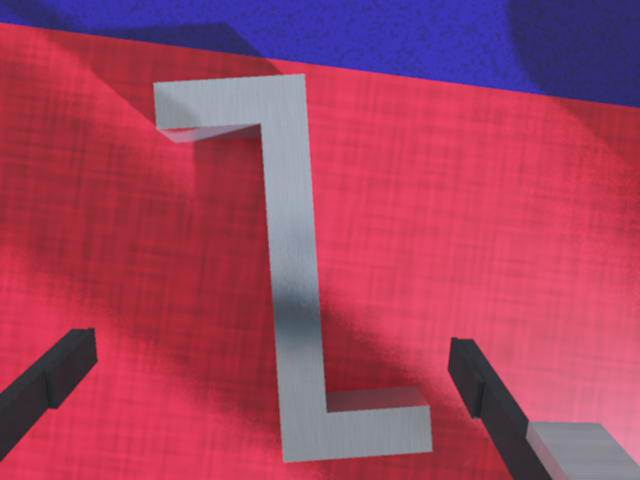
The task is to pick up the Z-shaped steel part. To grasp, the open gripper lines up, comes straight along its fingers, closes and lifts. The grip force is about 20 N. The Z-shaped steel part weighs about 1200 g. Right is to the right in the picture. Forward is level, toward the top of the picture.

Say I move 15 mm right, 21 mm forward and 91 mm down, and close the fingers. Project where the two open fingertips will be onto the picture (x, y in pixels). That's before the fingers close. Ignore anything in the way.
[210, 260] and [426, 267]

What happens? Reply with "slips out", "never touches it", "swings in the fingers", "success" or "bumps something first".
success
